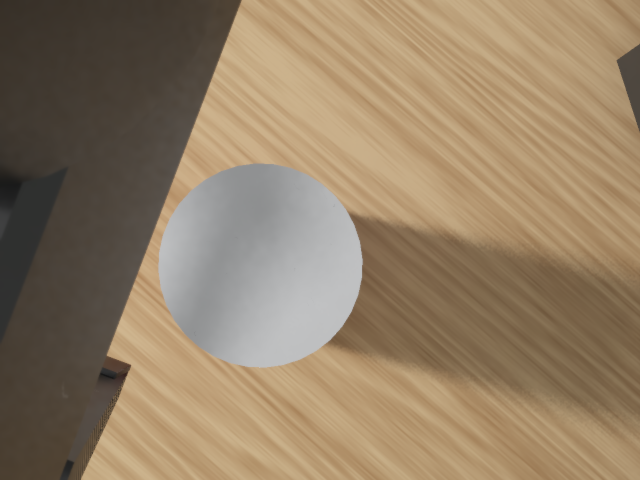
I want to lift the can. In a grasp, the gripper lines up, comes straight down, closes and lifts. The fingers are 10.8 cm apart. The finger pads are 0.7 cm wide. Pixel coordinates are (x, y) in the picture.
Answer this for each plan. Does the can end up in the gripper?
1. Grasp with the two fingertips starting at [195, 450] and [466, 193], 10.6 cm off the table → No.
